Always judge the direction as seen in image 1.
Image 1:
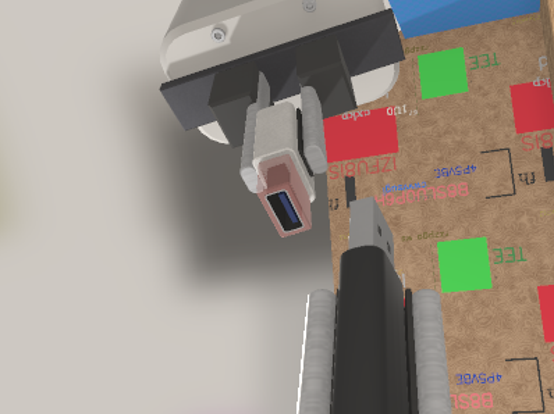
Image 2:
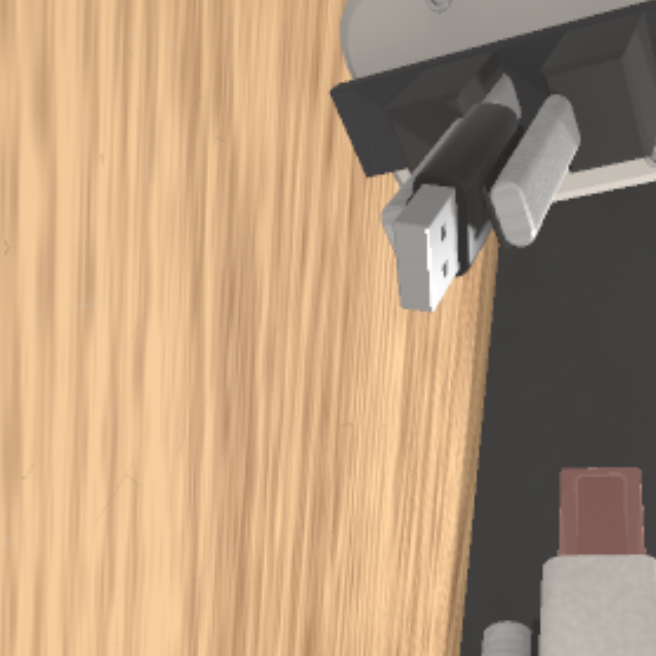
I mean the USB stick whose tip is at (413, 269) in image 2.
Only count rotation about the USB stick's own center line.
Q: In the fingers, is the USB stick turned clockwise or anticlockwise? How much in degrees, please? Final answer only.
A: 19 degrees anticlockwise
